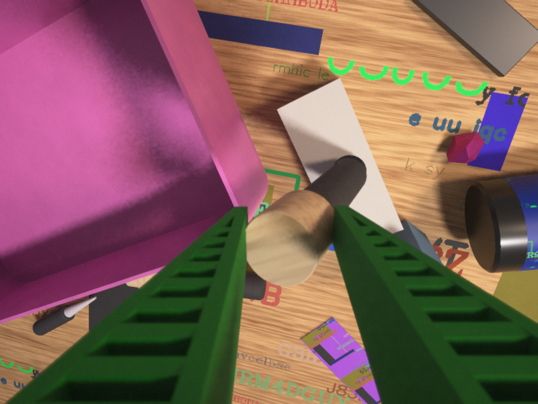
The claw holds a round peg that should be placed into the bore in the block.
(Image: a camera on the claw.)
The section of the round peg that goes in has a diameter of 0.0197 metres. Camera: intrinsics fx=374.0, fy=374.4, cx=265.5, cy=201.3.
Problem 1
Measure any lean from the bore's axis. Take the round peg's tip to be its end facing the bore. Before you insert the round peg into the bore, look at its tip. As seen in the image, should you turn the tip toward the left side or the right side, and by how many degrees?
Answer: The left side, 14 degrees

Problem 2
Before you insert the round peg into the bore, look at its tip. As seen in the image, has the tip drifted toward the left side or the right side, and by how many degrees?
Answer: The right side, 14 degrees

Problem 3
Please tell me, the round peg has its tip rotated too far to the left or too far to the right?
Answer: Too far to the right.
